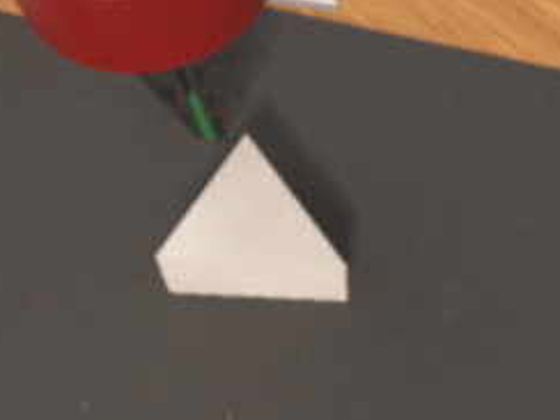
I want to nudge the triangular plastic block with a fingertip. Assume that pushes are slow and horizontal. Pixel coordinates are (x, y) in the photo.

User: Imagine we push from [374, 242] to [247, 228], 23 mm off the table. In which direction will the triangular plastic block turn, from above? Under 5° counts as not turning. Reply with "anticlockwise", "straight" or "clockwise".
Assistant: clockwise
